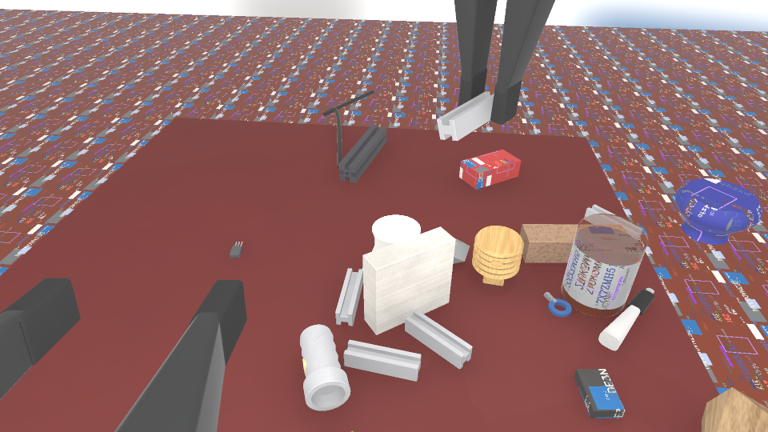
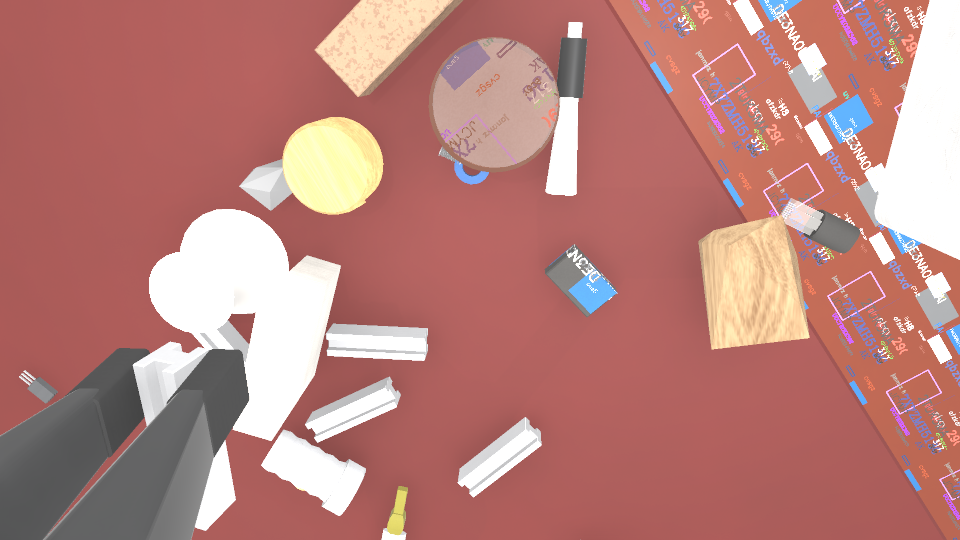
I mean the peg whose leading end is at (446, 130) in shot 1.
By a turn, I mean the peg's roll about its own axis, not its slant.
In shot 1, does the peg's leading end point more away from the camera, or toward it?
toward
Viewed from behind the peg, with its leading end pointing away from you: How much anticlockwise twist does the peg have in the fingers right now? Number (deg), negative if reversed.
-18
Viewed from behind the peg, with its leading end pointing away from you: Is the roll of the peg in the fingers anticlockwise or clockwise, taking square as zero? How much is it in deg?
18 deg clockwise
